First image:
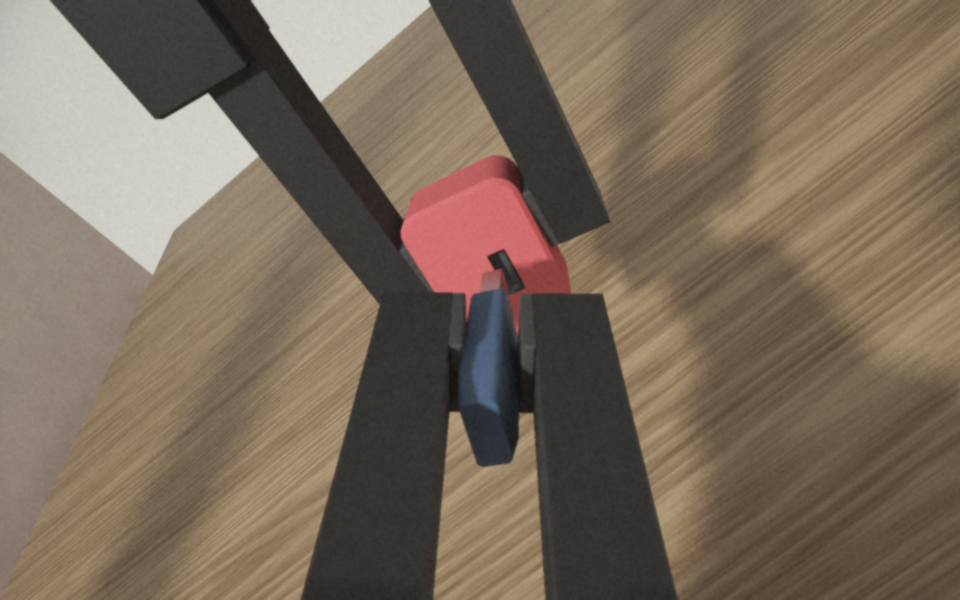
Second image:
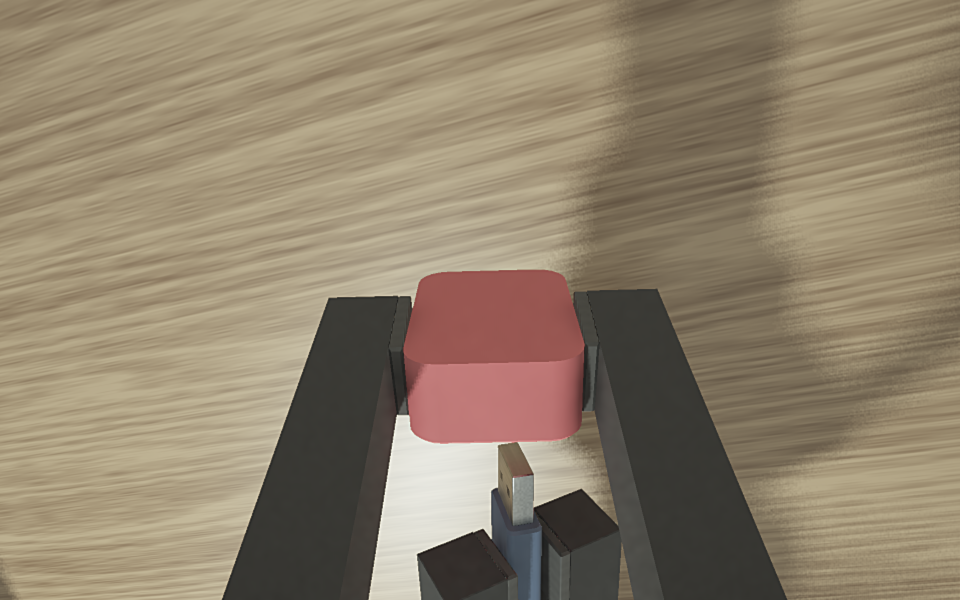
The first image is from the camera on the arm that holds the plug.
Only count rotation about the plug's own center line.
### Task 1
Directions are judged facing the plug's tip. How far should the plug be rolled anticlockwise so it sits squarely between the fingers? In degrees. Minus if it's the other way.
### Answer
14
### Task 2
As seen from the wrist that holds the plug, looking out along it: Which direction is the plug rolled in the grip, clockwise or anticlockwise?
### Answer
Anticlockwise
